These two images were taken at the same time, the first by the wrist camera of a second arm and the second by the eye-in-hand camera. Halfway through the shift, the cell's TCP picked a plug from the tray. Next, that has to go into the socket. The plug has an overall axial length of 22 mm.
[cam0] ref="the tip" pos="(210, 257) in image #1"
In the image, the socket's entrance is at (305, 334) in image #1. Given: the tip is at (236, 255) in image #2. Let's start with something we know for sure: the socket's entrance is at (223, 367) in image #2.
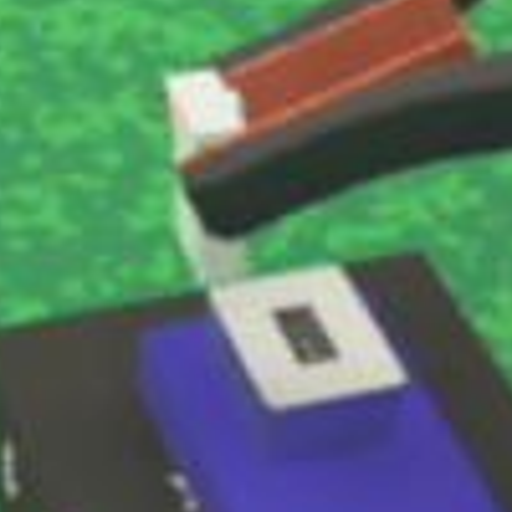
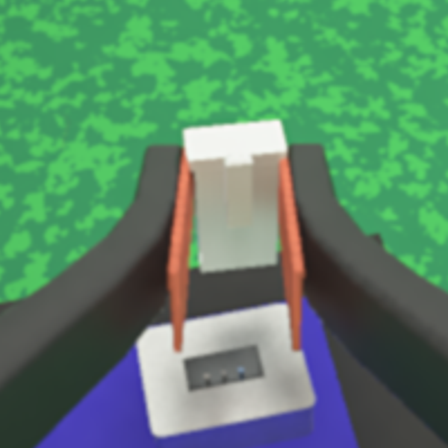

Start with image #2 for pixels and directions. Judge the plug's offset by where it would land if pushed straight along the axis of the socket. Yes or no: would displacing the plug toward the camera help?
Yes
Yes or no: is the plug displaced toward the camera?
No
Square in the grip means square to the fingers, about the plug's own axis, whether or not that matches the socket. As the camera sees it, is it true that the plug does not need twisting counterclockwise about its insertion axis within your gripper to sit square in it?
Yes
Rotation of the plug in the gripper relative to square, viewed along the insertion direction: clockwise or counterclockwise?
Counterclockwise
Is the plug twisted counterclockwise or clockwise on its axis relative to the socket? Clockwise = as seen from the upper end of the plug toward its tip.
clockwise
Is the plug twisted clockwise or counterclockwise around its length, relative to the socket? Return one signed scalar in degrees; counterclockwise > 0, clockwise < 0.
-3
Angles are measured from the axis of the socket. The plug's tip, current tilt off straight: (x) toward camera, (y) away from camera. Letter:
x
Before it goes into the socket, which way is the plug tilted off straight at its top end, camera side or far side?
Far side
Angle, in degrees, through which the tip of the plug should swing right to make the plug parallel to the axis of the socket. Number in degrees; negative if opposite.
2
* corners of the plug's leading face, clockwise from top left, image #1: (178, 236), (218, 228), (242, 279), (201, 287)
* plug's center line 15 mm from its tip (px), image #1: (206, 152)
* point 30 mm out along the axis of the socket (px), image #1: (325, 131)
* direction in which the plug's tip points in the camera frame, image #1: [0.03, 0.75, 0.66]
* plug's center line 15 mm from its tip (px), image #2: (235, 179)
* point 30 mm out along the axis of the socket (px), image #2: (208, 241)
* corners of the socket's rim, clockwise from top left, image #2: (182, 358), (257, 344), (265, 377), (188, 391)
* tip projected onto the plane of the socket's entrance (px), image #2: (239, 297)
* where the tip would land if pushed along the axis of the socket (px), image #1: (205, 326)
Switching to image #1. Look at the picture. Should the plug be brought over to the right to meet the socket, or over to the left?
right
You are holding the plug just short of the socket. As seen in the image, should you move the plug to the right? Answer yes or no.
Yes
